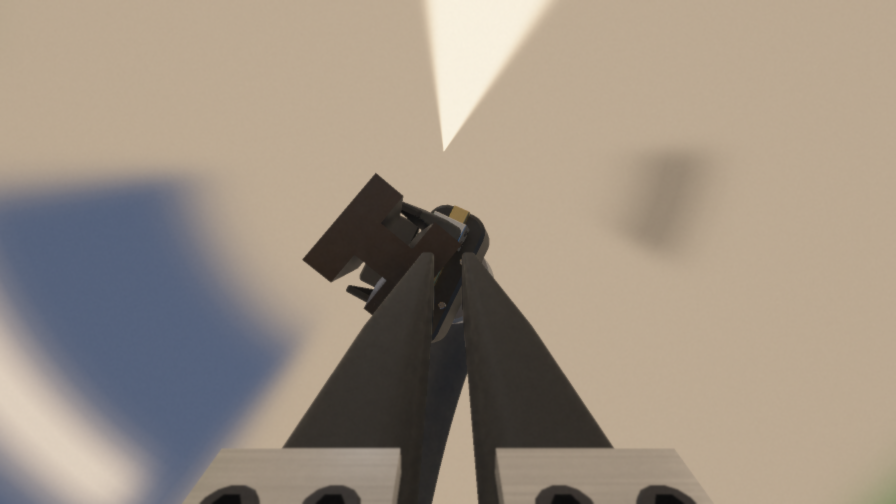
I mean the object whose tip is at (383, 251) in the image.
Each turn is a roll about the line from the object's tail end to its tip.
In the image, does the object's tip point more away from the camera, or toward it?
toward
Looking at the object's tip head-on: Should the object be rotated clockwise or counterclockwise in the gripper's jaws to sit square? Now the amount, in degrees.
13° counterclockwise
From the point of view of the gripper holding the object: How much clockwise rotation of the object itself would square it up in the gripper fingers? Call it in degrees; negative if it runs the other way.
+13
